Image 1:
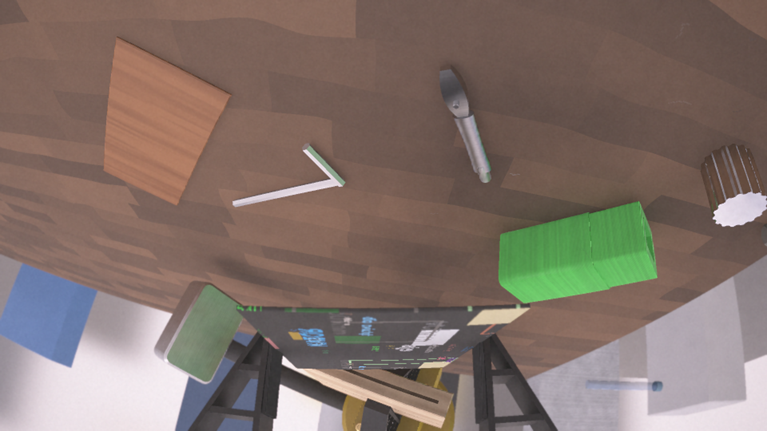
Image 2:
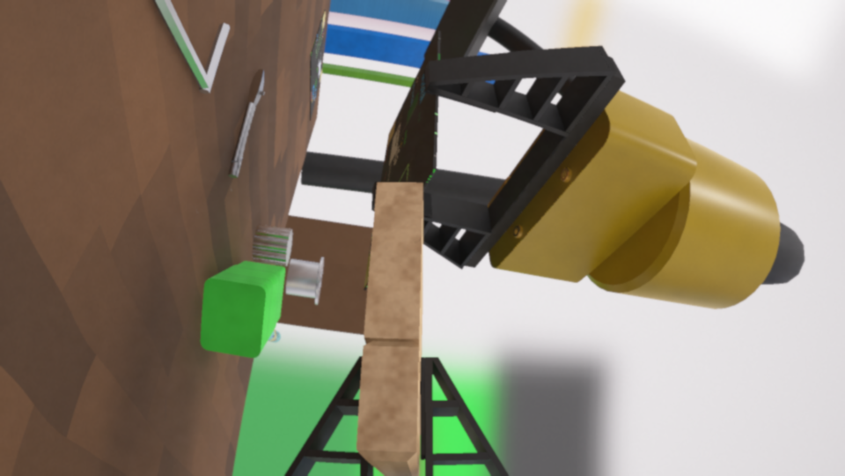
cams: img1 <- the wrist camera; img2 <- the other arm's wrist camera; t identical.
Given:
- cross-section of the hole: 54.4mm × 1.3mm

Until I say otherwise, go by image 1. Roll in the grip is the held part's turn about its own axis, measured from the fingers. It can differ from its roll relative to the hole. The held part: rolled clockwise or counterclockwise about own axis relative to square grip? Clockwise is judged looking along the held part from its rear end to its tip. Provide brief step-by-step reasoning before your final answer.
Across its tip, its midline runs from [300, 367] to [439, 366]
Square in the fingers, that would run from [300, 364] to [439, 369]
So it's rolled about 2° counterclockwise
So: counterclockwise
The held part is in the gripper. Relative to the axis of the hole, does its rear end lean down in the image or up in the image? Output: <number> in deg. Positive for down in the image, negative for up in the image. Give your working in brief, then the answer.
Tip at [370, 368]
50 mm back along its center line: [377, 345]
If it were straight, that would be at [345, 328]
The difference has a component of 16.2 px down in the image
At about 3.69 px/mm, that's 16.2 / 3.69 = 4.4 mm
Its rear end leans asin(4.4 / 50) = 5° that way, so its tip points up in the image
So: 5
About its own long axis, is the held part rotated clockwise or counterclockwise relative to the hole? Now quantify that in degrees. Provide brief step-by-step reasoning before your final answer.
Across its tip, its midline runs from [300, 367] to [439, 366]
Matched to the hole, that would run from [306, 341] to [435, 392]
So it's rolled about 23° counterclockwise
So: counterclockwise, 23 deg
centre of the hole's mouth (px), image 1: [369, 378]
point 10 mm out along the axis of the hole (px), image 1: [366, 373]
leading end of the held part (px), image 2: [394, 238]
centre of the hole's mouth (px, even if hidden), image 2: [404, 255]
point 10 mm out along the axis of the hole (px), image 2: [406, 224]
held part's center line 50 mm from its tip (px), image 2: [406, 134]
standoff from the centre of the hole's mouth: 5.1 mm
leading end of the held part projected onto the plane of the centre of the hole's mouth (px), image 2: [393, 254]
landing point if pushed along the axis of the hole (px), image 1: [372, 370]
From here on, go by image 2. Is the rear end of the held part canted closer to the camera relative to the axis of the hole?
no
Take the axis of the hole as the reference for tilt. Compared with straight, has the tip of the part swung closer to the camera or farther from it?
closer
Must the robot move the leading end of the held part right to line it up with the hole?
yes
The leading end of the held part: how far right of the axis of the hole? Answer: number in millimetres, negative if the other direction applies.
-3.0
